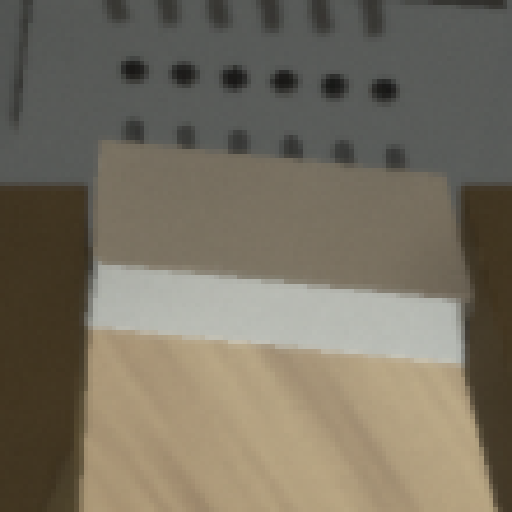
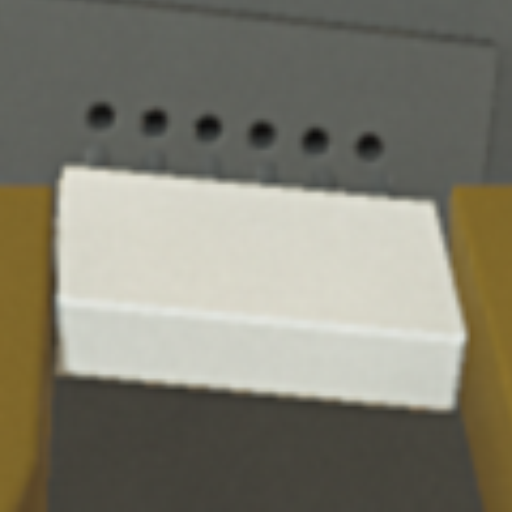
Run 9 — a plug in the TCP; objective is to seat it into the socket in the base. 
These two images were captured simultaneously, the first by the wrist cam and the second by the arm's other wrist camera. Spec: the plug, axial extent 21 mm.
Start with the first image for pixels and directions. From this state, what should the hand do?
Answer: Tilt the plug's tail end 11.0° to the far side, pivoting on its leading end. Then guide it straight in.

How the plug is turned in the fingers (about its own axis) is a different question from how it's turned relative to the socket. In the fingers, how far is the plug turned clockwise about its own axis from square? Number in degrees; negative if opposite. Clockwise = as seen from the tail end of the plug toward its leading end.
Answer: 6.3

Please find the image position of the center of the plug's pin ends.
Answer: x=264, y=141

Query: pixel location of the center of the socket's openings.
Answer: x=258, y=80

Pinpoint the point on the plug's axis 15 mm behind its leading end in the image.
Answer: x=275, y=258

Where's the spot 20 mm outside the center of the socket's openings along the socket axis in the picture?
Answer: x=277, y=280

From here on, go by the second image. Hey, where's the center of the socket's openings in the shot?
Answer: x=235, y=133

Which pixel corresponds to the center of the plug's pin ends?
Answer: x=239, y=167

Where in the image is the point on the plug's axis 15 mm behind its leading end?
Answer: x=251, y=296

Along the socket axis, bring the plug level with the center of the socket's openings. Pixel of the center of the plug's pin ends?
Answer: x=236, y=135

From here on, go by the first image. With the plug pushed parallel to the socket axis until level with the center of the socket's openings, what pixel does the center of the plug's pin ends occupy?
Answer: x=258, y=79
